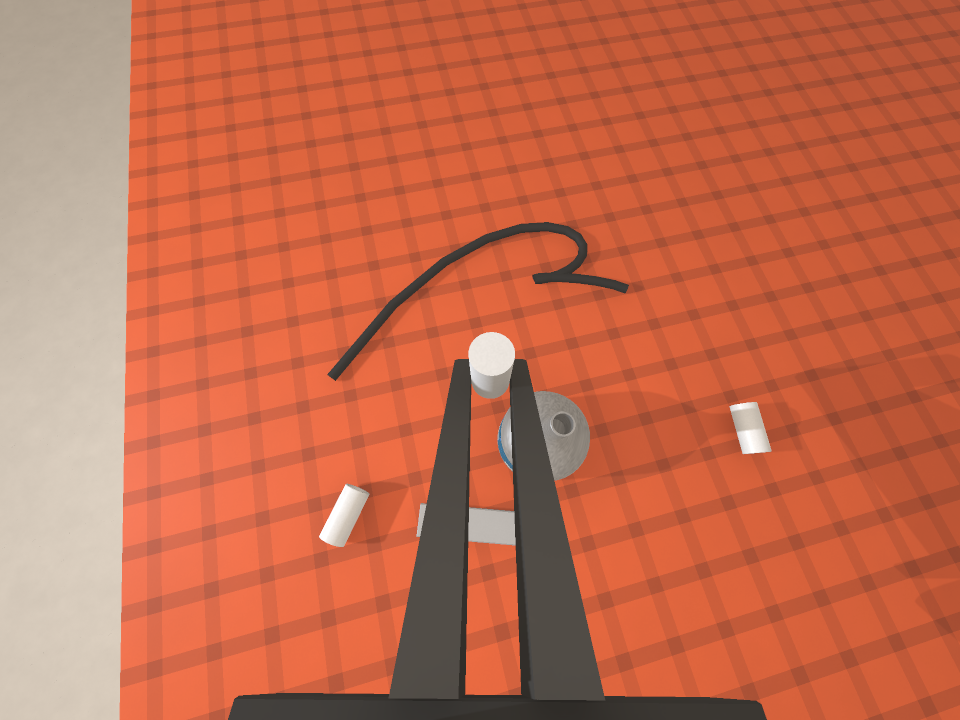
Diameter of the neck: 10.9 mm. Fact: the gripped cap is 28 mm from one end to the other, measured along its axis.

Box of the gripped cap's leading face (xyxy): [471, 362, 509, 398]
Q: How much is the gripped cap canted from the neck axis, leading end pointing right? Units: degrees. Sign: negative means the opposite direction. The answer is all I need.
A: 2
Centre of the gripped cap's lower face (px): [490, 380]
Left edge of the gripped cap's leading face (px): [471, 380]
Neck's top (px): [563, 423]
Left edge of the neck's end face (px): [550, 423]
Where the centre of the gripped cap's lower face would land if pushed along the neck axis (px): [487, 394]
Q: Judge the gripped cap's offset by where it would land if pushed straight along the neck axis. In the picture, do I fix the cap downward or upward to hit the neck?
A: Fix it downward in the picture.
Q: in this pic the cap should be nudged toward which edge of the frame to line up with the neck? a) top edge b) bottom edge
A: b
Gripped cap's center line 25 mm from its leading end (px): [491, 357]
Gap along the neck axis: 2.4 cm
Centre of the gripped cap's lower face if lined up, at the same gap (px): [578, 414]
